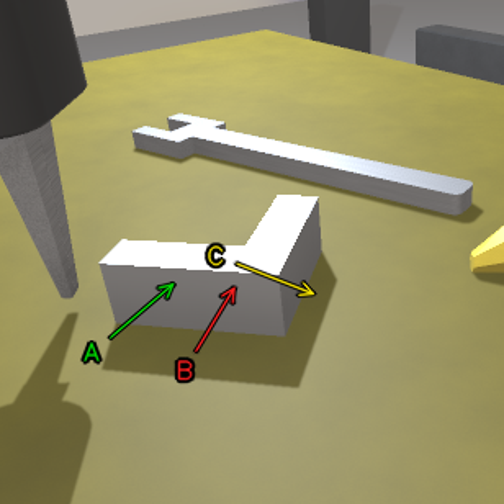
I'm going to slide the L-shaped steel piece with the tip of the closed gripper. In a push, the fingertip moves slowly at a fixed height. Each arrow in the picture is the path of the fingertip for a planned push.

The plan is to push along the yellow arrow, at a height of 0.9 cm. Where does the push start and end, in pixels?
From [236, 263] to [313, 293]

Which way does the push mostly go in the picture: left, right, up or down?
right

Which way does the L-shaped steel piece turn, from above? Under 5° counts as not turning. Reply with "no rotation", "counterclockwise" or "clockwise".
clockwise
